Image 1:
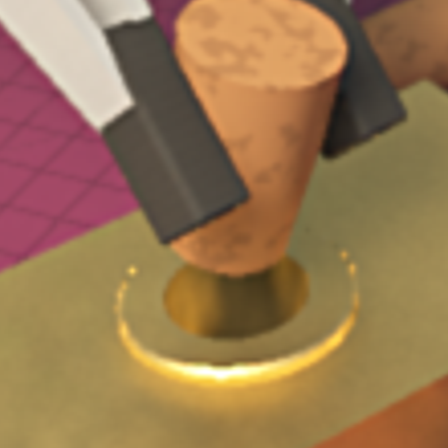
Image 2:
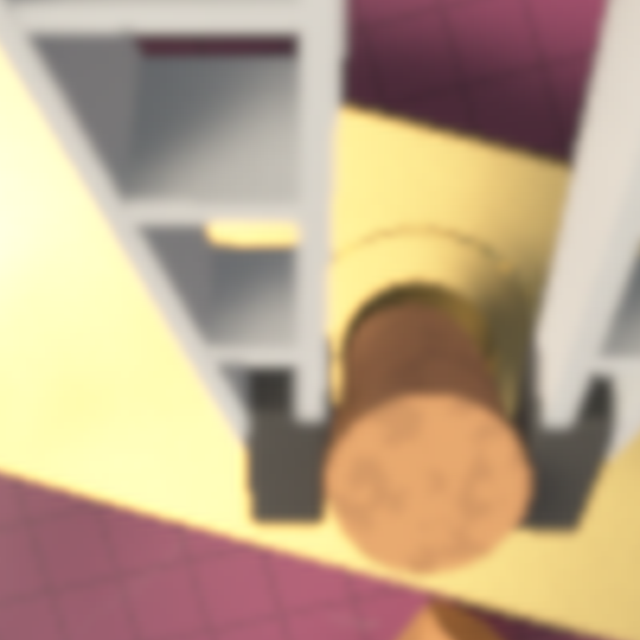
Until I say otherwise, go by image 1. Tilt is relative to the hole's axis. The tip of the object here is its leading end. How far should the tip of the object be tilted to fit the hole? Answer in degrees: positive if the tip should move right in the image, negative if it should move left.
+14°
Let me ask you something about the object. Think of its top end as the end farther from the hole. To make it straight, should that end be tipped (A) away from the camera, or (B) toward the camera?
A
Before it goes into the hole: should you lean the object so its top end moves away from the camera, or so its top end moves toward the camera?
away
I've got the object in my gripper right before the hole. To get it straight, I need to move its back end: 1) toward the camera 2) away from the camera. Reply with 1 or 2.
2
